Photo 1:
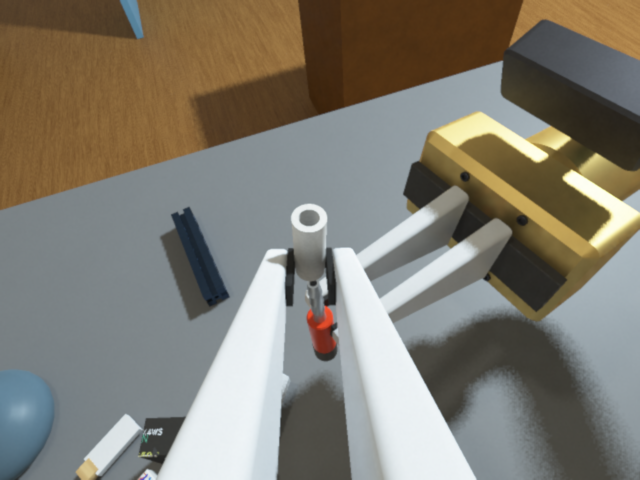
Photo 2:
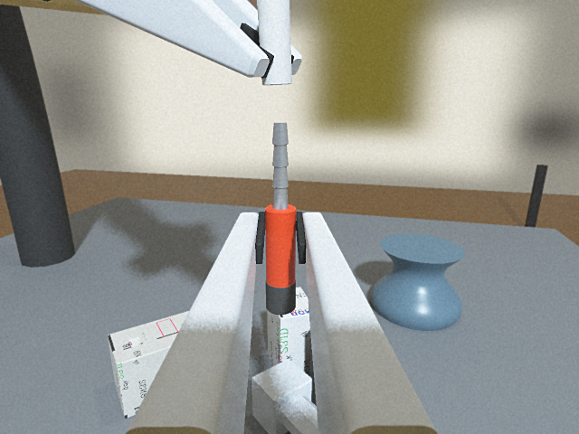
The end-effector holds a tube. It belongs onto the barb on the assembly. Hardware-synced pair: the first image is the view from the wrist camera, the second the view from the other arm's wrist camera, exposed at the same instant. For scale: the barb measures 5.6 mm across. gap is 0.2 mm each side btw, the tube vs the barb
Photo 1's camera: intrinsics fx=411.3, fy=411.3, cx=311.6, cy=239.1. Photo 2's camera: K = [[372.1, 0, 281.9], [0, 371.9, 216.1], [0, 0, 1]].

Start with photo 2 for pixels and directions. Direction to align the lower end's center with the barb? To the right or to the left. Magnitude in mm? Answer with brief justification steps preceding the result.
Lower end at [277, 84], barb at [280, 122]
Gap along the axis ≈ 11.8 mm
Pushed straight on, it lands at [277, 122]
Its miss has a component of 3.0 px to the left
Scale that way ≈ 3.04 px/mm
Offset = 3.0 / 3.04 = 1.0 mm
Answer: right, 1.0 mm
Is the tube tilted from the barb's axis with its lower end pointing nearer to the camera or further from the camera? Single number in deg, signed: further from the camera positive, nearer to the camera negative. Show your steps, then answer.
If it were straight, the tube would be seen about 93° from end-on
It's seen about 88° from end-on
Its tail end leans 93 - 88 = 5° nearer to the camera, so its lower end points further from the camera
Answer: 5
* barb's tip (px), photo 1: [313, 282]
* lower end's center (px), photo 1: [310, 268]
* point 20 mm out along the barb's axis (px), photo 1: [307, 252]
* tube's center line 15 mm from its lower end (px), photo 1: [309, 242]
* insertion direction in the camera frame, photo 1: [0.09, 0.57, 0.82]
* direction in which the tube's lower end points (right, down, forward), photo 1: [0.01, 0.57, 0.82]
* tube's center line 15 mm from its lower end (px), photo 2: [274, 32]
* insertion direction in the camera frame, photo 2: [0.00, 0.96, 0.29]
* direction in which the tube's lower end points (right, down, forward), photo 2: [0.04, 0.93, 0.36]
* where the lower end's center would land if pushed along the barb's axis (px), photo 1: [313, 285]
